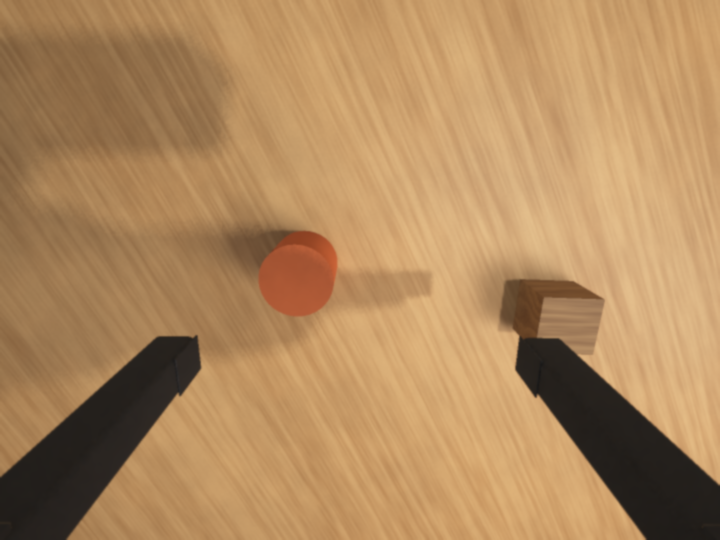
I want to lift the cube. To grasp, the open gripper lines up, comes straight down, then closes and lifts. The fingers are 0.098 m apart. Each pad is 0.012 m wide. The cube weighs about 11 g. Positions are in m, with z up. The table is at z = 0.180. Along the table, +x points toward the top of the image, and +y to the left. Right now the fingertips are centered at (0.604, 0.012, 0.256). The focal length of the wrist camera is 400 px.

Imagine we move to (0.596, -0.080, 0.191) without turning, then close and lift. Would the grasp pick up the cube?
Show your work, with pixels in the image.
Open fingertips: (449, 302) and (657, 303)
Their height above the table: 0.011 m
Way in: clear.
The fingers overlap it by 0.015 m from their tips.
Width at the pads: 0.026 m
Once gripped, the pads press on it head-on.
Weight: about 11 g
Center of mass: (554, 315), 0.005 m horizontally from the middle of where it's gripped
The pads can hold that.
Answer: Yes.

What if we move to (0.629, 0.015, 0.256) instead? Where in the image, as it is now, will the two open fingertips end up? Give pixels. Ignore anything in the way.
(177, 274) and (513, 276)

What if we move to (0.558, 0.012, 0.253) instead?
(217, 469) and (499, 470)

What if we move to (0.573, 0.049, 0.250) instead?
(109, 426) and (393, 427)

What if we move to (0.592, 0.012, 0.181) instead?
(260, 304) and (457, 305)

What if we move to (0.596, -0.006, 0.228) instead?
(276, 338) and (533, 339)
